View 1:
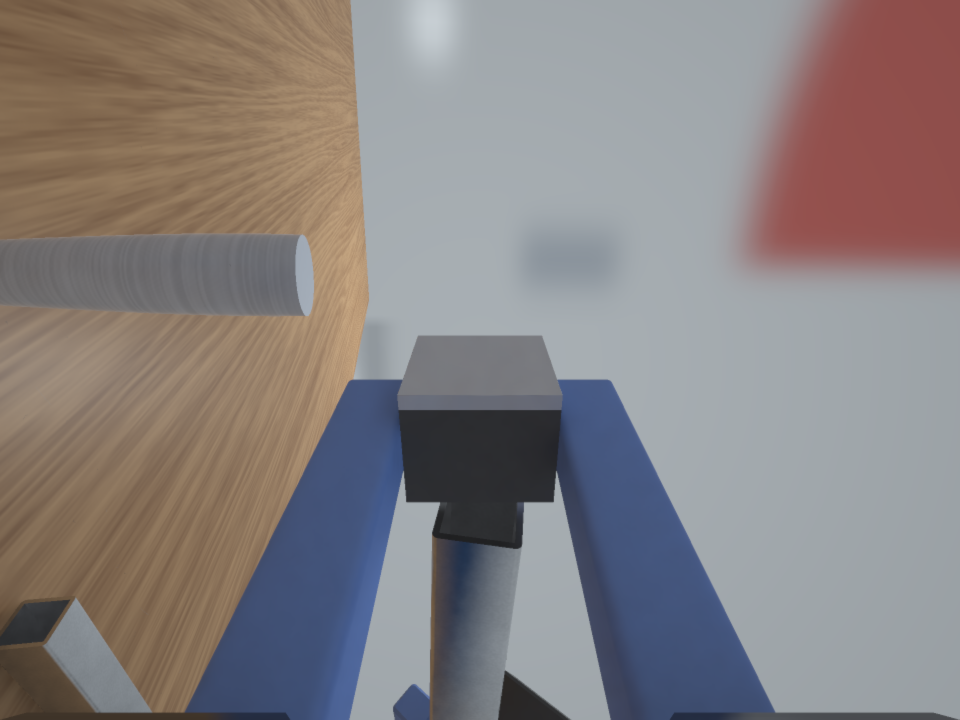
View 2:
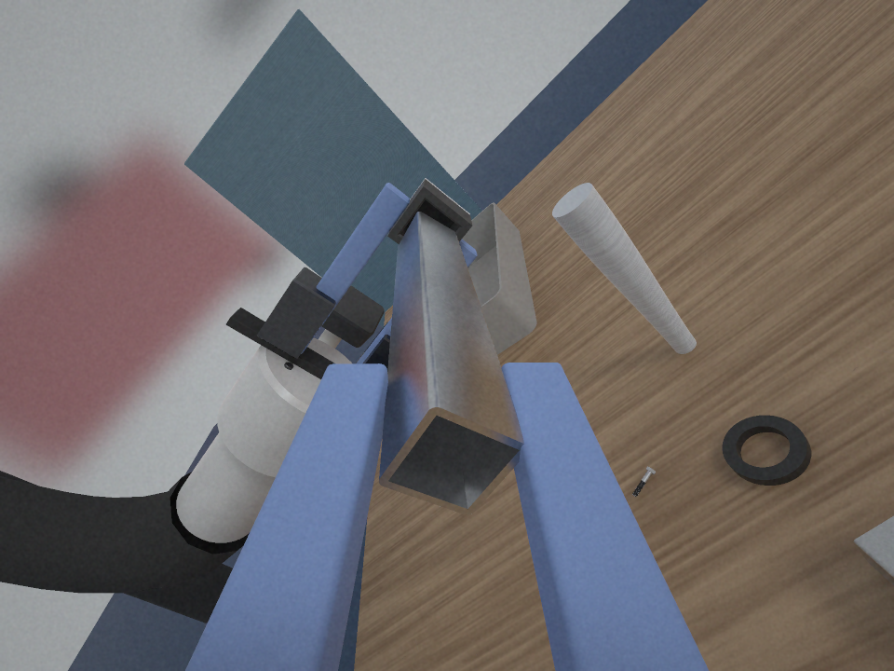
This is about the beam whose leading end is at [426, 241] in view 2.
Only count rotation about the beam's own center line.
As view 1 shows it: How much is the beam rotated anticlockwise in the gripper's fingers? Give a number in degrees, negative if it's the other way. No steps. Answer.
31

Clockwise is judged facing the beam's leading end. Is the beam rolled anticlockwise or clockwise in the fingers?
anticlockwise
